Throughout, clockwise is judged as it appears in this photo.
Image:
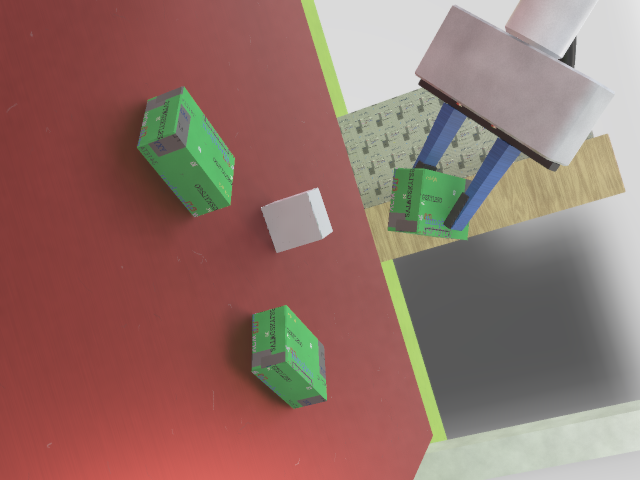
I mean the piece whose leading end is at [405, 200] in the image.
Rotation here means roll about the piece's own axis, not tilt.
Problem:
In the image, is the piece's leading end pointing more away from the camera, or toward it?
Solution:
Toward
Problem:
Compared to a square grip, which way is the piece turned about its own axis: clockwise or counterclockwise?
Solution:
Counterclockwise
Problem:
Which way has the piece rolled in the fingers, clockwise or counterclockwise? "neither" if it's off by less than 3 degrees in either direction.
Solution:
Counterclockwise
